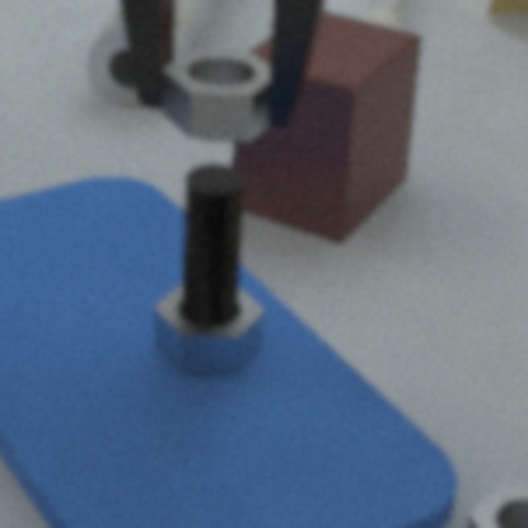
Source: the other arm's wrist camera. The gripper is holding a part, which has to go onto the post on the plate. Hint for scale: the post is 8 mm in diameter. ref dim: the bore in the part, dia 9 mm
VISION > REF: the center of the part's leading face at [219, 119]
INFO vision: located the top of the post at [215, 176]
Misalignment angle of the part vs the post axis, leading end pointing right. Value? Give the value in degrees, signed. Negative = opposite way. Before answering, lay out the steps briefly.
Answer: Leading end at [219, 119]
10 mm back along its center line: [222, 48]
If it were straight, that would be at [222, 48]
The difference has a component of 0.0 px right
At about 7.91 px/mm, that's 0.0 / 7.91 = 0.0 mm
Its top leans asin(0.0 / 10) = 0° that way
Answer: 0

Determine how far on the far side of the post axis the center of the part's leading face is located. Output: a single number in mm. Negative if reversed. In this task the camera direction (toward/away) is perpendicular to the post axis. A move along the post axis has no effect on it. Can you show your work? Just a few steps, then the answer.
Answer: Leading end at [219, 119], post at [215, 176]
Gap along the axis ≈ 6.8 mm
Pushed straight on, it lands at [217, 165]
Its miss has a component of 11.7 px away from the camera
Scale that way ≈ 3.73 px/mm
Offset = 11.7 / 3.73 = 3.1 mm
Answer: 3.1

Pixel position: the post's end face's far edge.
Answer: [215, 162]

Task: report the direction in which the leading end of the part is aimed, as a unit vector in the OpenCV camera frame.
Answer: [-0.03, 0.90, 0.44]

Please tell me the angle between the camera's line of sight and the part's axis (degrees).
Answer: 63°

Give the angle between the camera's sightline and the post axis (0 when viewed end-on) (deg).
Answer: 61°
